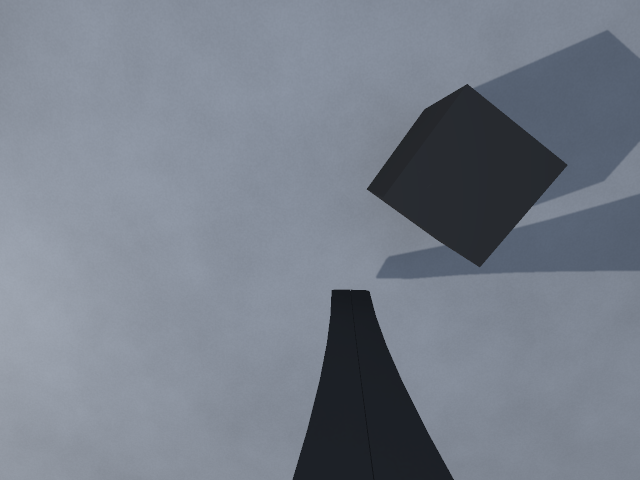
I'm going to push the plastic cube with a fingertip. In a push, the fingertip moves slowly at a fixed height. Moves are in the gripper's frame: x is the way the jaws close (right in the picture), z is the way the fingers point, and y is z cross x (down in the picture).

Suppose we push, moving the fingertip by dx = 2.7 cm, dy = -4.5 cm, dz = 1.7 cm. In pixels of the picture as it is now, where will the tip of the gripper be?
(434, 161)

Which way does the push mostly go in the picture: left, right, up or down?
up

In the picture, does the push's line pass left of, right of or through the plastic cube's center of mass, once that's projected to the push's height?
Left of it

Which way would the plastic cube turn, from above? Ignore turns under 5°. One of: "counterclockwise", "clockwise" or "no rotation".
clockwise
